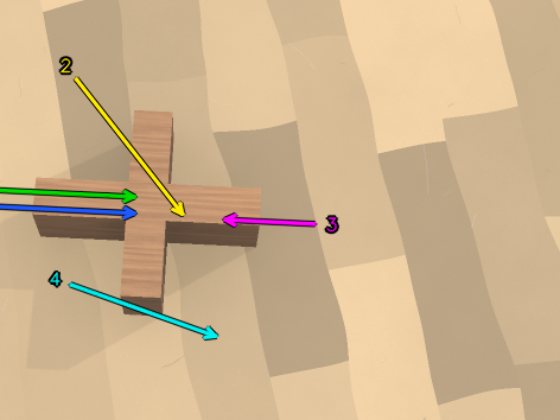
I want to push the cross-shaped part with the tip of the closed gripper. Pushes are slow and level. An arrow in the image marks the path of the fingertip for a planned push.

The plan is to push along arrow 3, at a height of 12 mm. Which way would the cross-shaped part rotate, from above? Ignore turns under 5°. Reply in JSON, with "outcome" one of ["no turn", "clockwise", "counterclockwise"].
{"outcome": "no turn"}
